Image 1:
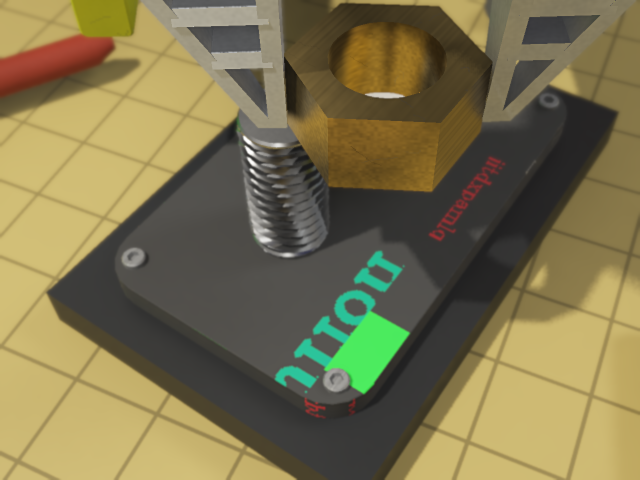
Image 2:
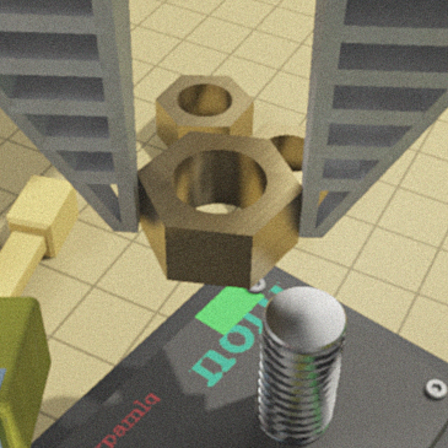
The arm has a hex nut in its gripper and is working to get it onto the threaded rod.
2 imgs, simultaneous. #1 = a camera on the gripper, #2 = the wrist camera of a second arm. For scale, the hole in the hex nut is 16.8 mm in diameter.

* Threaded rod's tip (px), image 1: (281, 113)
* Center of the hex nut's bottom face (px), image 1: (383, 128)
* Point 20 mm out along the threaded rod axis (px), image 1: (273, 15)
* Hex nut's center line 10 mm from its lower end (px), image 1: (385, 78)
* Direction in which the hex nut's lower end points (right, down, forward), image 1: [0.02, 0.63, 0.78]
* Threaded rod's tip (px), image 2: (305, 316)
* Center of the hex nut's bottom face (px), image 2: (218, 234)
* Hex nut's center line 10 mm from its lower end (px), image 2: (219, 195)
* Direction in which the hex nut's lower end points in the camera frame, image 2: [-0.04, 0.71, 0.70]
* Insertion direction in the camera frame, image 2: [-0.04, 0.71, 0.70]
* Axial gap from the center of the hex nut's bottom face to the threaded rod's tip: 7.7 mm
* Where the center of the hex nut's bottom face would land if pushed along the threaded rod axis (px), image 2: (218, 263)
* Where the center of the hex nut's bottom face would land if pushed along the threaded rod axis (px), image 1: (381, 163)
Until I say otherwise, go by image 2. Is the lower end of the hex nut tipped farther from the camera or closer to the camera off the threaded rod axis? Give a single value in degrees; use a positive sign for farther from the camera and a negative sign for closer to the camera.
0
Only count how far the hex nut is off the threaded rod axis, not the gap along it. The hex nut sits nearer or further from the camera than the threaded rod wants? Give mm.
Further, 11.8 mm.
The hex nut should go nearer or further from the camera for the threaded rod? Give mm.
Nearer, 11.8 mm.
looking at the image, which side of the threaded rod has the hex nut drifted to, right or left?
left
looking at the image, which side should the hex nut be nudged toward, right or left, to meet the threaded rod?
right
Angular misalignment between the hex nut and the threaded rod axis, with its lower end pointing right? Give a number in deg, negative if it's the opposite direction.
0
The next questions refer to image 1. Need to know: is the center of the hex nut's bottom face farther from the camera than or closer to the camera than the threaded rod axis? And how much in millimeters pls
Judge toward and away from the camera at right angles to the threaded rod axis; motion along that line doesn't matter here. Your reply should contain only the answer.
Closer, 12.3 mm
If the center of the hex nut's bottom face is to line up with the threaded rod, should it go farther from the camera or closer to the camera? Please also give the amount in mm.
Farther, 12.3 mm
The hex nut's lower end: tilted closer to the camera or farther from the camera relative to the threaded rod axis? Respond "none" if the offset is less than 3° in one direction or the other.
none
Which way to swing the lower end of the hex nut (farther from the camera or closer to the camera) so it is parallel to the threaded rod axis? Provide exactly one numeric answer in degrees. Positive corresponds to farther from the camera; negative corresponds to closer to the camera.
0
